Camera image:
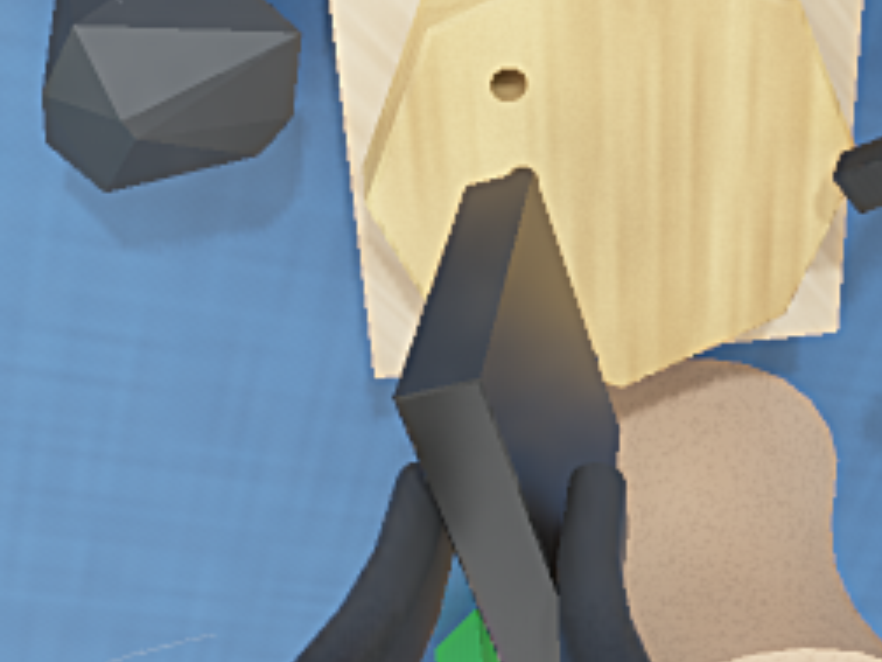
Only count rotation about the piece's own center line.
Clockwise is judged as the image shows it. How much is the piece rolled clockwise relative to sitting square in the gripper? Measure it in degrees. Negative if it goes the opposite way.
-15
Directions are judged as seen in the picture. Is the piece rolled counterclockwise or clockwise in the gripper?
counterclockwise
